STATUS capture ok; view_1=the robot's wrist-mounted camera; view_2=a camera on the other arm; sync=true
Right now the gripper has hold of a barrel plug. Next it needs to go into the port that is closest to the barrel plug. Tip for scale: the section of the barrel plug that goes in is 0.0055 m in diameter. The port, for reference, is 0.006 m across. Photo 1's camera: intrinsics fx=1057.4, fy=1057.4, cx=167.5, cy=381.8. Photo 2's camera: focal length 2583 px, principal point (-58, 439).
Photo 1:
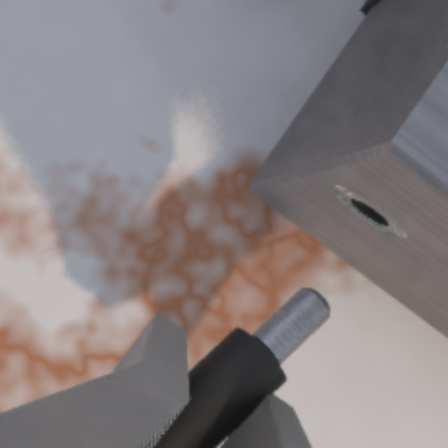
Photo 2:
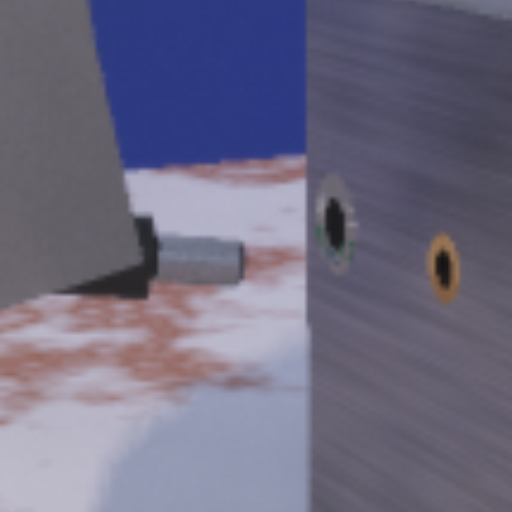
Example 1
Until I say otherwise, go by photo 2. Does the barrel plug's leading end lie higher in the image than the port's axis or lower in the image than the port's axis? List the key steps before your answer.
Tip at (243, 263), port at (335, 224)
Gap along the axis ≈ 12.4 mm
Pushed straight in, it lands at (342, 253)
Its miss has a component of 29.8 px down in the image
Scale that way ≈ 8.64 px/mm
Offset = 29.8 / 8.64 = 3.4 mm
Answer: Lower
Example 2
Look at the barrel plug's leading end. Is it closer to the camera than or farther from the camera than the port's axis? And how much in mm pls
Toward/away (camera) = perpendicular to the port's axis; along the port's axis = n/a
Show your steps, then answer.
Photo 2: tip at (243, 263), port at (335, 224)
Photo 1: tip at (319, 298), port at (369, 212)
Let g be the gap along the axis, d the offset away from photo 2's camera, and s the offset downward in photo 2
s ≈ 3.5 mm
In photo 2 it looks 10.9 mm out along the axis: 0.92 g + 0.39 d = 10.9
In photo 1 it looks 1.2 mm across the axis (right is positive): -1.0 d - 0.03 s = 1.2
Solving: g = 12.4 mm, d = -1.3 mm
Answer: 1.3 mm closer
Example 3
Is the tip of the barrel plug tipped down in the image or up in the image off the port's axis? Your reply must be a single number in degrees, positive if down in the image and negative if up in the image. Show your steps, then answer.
Tip at (243, 263)
10 mm back along its center line: (157, 258)
If it were straight, that would be at (161, 271)
The difference has a component of 14.0 px up in the image
At about 8.79 px/mm, that's 14.0 / 8.79 = 1.6 mm
Its back end leans asin(1.6 / 10) = 9° that way, so its tip points down in the image
Answer: 9
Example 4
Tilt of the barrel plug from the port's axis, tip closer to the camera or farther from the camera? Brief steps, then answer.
If it were straight, the barrel plug would be seen about 69° from end-on
It's seen about 81° from end-on
Its back end leans 81 - 69 = 12° farther from the camera, so its tip points closer to the camera
Answer: Closer
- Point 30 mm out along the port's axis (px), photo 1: (236, 402)
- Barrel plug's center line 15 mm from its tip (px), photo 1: (238, 375)
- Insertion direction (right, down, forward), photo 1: [0.57, -0.82, -0.03]
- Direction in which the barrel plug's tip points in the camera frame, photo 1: [0.72, -0.68, 0.13]
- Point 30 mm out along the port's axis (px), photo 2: (92, 248)
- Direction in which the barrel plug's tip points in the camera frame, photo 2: [1.00, 0.06, 0.05]
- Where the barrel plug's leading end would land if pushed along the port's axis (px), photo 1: (373, 222)
